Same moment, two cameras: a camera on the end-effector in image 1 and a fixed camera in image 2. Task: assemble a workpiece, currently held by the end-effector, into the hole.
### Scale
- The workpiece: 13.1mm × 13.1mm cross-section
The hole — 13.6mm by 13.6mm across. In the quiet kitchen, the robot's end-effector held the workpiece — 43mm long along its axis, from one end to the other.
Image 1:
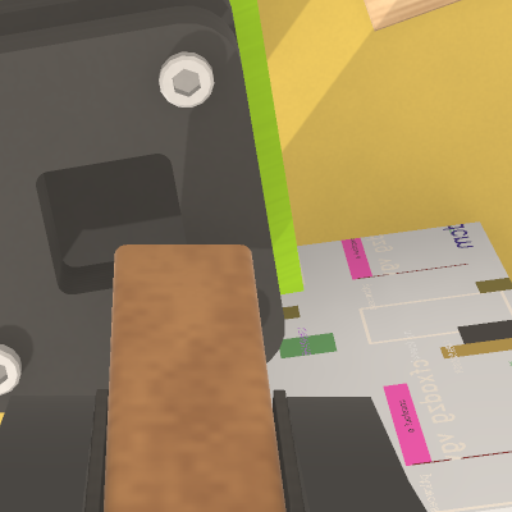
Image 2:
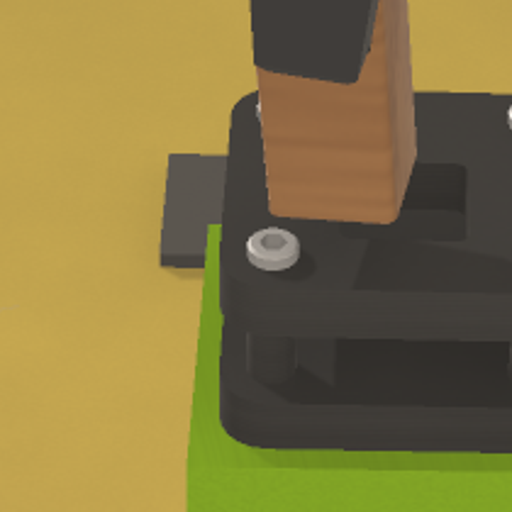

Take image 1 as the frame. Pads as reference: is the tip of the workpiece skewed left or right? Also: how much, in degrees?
Left, 1°
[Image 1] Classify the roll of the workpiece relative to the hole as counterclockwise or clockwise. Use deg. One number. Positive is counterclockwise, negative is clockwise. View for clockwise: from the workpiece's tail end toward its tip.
-10
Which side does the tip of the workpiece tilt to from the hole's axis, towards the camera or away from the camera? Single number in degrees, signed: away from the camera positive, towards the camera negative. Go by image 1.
-5
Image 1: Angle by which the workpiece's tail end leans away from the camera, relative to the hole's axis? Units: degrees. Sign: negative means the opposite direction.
5
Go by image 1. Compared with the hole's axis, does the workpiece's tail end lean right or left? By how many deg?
Right, 1°
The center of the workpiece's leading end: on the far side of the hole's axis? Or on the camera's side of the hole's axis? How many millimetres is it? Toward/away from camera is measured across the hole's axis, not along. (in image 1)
Far side, 5.1 mm
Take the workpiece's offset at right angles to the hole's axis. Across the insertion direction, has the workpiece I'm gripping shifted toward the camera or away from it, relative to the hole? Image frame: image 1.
It has shifted away from the camera.
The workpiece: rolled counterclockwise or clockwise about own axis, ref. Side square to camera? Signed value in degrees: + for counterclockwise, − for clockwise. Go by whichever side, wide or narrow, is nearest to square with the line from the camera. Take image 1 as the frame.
-3
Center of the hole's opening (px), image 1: (113, 225)
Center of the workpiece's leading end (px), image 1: (182, 301)
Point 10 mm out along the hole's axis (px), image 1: (110, 269)
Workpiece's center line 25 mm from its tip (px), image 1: (189, 470)
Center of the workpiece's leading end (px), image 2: (344, 184)
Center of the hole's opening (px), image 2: (404, 200)
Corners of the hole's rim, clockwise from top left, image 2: (340, 160), (467, 164), (470, 241), (338, 238)
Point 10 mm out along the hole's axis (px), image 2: (408, 123)
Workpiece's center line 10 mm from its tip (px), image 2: (338, 104)
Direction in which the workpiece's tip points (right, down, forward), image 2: [0.01, 0.82, 0.57]
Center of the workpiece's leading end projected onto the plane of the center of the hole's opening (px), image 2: (342, 232)
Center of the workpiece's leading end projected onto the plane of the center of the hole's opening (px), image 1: (181, 273)
